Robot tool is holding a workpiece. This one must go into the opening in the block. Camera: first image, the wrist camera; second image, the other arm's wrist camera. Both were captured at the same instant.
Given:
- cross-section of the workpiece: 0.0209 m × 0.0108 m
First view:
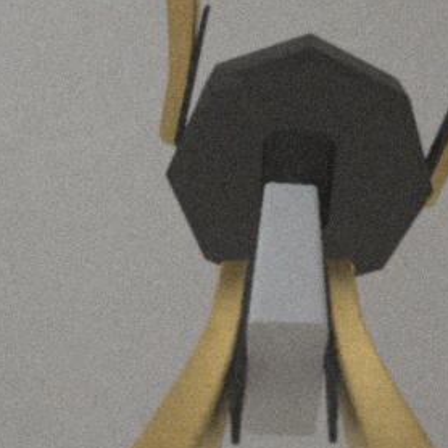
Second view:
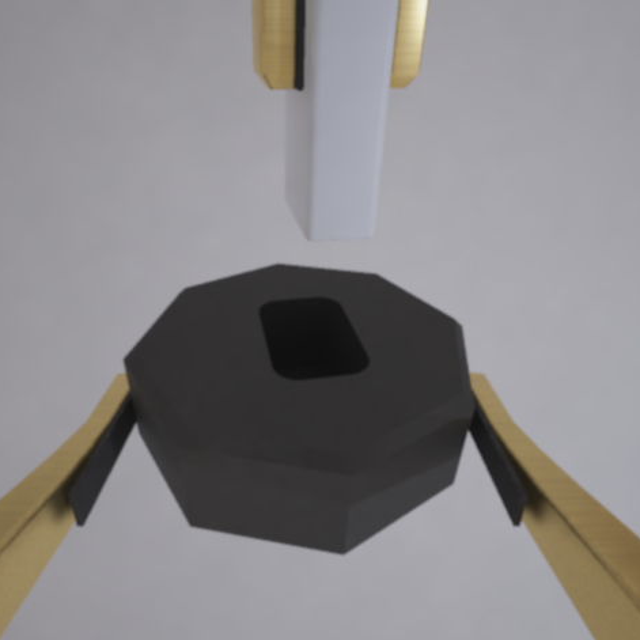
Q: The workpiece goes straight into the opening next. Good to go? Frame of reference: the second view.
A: Yes. It's lined up and straight, so guide it straight in.
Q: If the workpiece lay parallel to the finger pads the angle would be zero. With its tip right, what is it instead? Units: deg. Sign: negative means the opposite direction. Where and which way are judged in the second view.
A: 0
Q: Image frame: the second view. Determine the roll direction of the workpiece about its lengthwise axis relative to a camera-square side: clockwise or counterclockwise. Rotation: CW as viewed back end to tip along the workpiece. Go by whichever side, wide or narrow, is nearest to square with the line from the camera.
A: Counterclockwise
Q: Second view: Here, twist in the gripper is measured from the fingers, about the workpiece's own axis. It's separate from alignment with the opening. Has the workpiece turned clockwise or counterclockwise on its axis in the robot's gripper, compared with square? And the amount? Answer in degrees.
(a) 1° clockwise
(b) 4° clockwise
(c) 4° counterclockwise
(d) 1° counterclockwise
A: b
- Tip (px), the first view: (288, 228)
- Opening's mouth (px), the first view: (297, 184)
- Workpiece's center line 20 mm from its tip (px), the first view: (286, 281)
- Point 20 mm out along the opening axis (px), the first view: (297, 221)
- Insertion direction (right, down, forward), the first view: [-0.03, -0.43, 0.90]
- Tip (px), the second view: (325, 216)
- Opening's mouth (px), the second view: (310, 333)
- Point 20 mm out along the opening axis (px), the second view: (313, 235)
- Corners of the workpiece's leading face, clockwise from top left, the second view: (283, 198), (339, 195), (375, 238), (306, 242)
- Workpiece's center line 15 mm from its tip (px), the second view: (330, 122)
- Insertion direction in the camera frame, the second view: [-0.03, 0.84, 0.54]
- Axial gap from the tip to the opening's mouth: 23.3 mm
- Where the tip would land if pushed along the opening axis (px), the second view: (319, 332)
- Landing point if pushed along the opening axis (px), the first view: (289, 184)
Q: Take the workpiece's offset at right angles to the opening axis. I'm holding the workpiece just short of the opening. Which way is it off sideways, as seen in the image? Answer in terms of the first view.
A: Left.
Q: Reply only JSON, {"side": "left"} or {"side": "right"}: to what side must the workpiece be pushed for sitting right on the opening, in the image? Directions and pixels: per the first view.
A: {"side": "right"}
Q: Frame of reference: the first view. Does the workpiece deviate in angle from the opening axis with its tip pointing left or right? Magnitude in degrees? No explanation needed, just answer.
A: 0°
